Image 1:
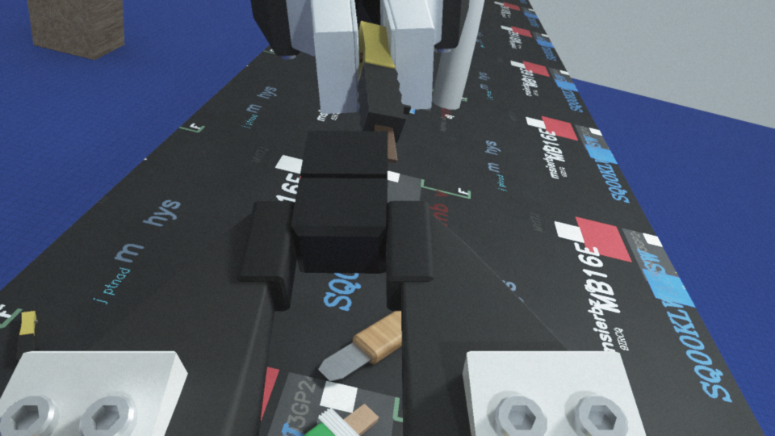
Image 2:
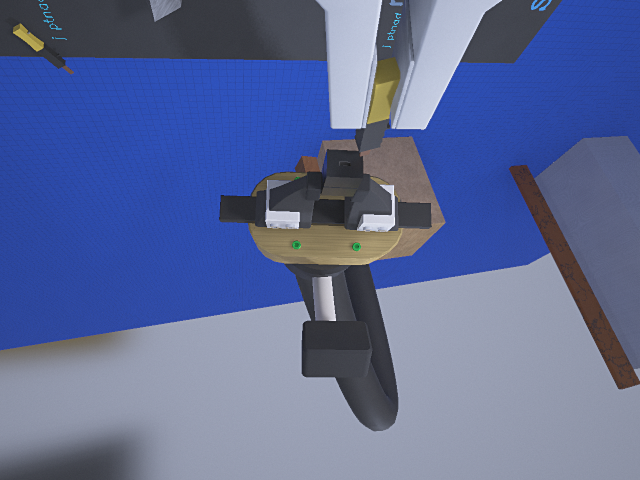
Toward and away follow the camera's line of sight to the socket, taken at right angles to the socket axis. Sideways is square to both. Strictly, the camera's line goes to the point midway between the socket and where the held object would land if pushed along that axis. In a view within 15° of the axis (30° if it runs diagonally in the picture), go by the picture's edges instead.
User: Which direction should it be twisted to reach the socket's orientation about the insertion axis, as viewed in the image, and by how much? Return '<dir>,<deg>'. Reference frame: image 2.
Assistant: clockwise,16.1
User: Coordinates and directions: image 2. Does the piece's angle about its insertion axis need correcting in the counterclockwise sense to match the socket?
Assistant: No.
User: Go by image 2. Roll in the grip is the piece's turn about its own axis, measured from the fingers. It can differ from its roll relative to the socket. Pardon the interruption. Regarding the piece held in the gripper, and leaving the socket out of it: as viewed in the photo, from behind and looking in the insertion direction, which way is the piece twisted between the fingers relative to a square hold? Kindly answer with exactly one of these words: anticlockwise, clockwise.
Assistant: anticlockwise
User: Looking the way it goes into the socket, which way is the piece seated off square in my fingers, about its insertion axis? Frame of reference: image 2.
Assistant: Counterclockwise
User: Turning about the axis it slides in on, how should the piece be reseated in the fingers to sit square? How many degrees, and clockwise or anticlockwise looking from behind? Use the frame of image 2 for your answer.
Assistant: 16.1 degrees clockwise
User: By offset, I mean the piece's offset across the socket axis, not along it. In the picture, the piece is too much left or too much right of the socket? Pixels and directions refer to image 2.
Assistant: Too much right
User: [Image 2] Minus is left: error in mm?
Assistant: 5.3 mm
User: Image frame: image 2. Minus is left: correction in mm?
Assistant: -5.3 mm
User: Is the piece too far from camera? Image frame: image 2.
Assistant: Yes
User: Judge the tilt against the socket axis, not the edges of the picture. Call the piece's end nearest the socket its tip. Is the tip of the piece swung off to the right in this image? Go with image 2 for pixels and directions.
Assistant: Yes.
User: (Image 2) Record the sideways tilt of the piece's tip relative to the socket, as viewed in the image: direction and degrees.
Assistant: Right, 5.4°
